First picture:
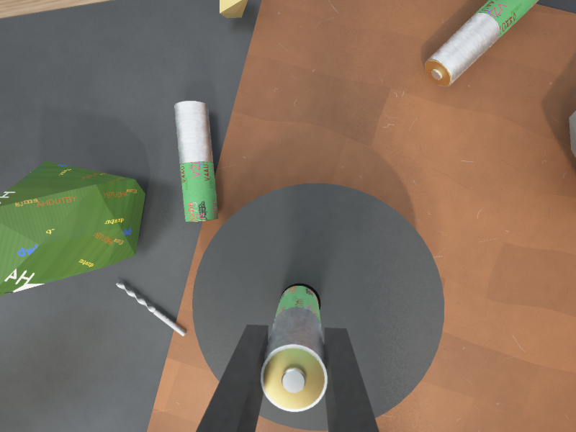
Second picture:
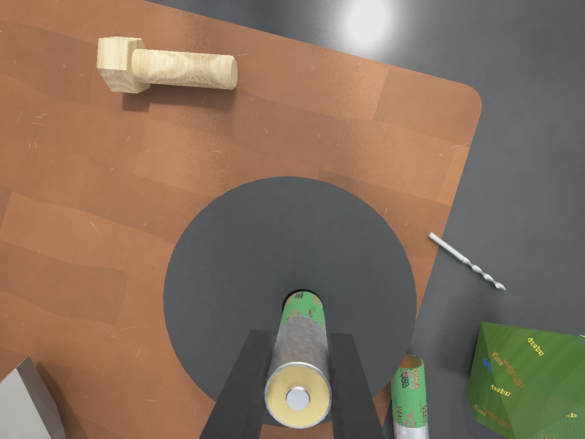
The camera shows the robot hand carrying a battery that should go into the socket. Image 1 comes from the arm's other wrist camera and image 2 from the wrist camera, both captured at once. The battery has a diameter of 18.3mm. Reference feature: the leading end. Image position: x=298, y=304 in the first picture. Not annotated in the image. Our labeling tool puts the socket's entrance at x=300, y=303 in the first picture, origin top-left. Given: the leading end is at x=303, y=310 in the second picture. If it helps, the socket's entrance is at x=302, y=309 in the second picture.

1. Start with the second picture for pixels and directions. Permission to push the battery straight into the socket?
Yes. It's lined up and straight, so slide it straight in.
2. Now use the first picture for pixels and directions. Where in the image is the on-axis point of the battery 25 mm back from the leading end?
x=297, y=324
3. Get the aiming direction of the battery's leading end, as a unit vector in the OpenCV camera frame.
[0.06, -0.03, 1.00]
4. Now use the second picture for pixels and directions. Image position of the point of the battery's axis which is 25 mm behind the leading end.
x=302, y=333
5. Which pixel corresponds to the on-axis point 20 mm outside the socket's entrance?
x=301, y=325
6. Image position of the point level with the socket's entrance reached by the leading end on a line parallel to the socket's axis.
x=303, y=309
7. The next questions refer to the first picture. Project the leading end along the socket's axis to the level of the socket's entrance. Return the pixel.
x=298, y=303
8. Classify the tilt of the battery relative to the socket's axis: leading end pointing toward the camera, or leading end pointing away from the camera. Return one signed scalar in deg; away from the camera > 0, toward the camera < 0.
1
